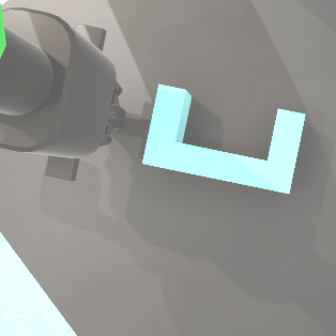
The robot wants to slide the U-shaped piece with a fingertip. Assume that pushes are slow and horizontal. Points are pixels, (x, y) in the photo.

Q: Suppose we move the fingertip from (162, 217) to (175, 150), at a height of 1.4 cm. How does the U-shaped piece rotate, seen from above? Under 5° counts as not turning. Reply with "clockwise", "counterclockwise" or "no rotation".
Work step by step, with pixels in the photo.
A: In the photo, it goes mostly up.
The center of mass is at (223, 149).
The push's line passes left of the center of mass.
Pushing up, left of the center of mass, turns it clockwise.
Answer: clockwise
